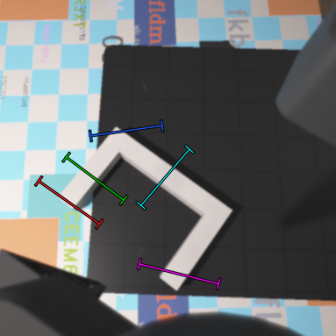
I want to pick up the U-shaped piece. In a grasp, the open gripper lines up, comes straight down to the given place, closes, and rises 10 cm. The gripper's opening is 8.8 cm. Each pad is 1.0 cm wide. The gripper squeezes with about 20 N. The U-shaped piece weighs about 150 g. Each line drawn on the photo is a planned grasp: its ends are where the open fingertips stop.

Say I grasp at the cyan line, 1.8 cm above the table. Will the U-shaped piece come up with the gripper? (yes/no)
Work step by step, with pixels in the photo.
Open fingertips: (141, 205) and (189, 149)
Way in: clear.
The fingers overlap it by 0.4 cm from their tips.
Width at the pads: 2.2 cm
Once gripped, the pads press on it head-on.
Weight: about 150 g
Center of mass: (152, 194), 2.7 cm horizontally from the middle of where it's gripped
The pads can hold that.
Answer: yes
